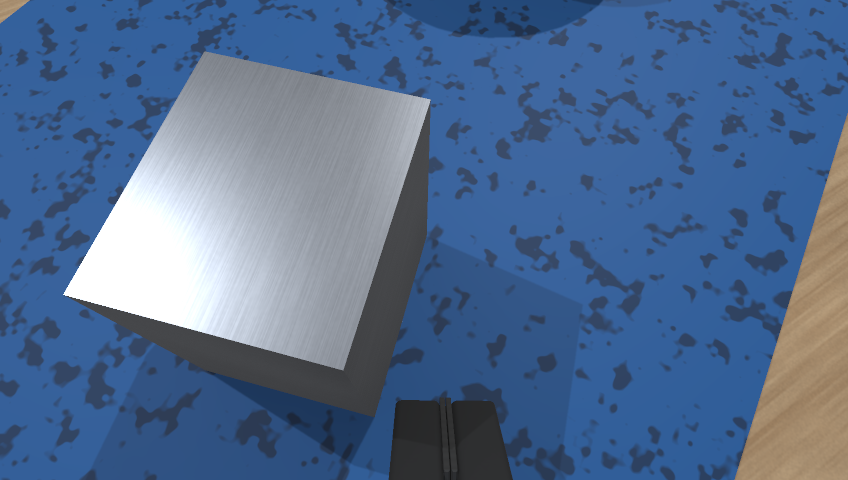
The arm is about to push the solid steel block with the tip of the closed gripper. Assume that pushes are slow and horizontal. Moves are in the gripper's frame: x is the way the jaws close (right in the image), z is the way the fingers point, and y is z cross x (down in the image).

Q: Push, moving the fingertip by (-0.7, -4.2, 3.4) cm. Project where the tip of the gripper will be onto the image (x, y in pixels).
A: (415, 223)

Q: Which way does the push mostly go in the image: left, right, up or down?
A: up

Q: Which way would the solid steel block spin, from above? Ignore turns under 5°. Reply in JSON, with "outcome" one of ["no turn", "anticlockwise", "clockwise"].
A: {"outcome": "anticlockwise"}

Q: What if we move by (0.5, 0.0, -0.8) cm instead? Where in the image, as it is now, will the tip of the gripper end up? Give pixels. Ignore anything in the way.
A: (469, 463)
